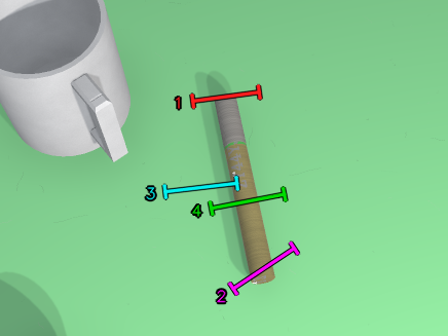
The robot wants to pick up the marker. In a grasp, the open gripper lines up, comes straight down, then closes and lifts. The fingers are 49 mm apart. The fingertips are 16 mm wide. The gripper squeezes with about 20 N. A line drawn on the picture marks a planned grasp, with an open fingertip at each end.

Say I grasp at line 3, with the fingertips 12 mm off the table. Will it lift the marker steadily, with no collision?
No.
